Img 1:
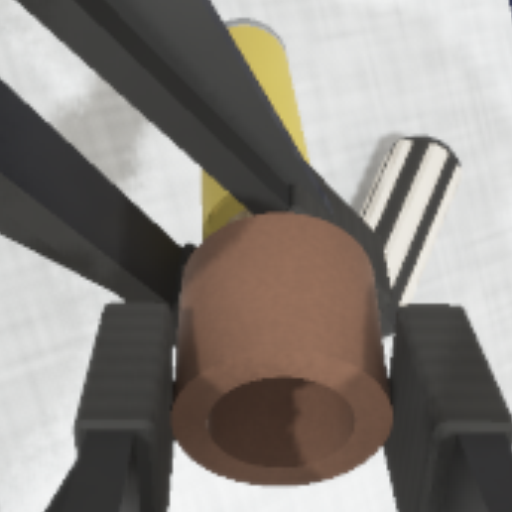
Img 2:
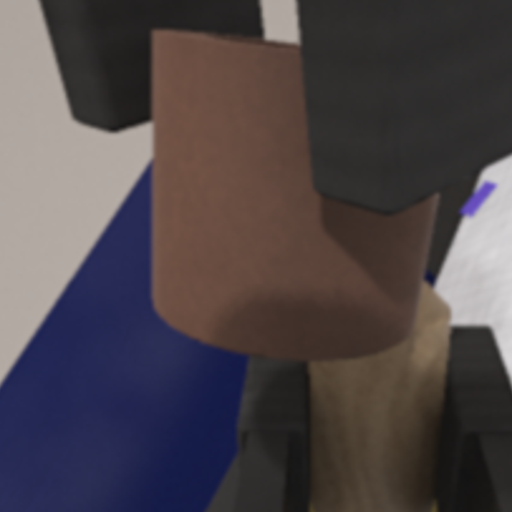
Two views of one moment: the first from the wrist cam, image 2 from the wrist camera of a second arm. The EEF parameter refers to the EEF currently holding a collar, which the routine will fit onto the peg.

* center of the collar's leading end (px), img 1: [277, 287]
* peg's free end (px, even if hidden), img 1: [279, 362]
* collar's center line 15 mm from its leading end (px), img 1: [280, 388]
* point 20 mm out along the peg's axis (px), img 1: [295, 486]
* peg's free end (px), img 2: [380, 288]
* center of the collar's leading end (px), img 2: [285, 308]
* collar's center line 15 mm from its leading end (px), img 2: [303, 119]
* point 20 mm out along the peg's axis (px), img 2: [390, 62]
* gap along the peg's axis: 2 mm
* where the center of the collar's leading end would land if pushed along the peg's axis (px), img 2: [286, 328]
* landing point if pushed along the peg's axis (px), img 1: [276, 278]

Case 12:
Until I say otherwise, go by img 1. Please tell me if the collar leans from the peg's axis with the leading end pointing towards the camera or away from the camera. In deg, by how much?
towards, 5 degrees

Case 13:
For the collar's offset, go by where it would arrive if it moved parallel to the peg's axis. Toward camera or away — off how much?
13 mm toward the camera.

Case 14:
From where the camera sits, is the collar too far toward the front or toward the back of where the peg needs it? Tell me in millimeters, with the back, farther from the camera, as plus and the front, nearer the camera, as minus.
-13 mm
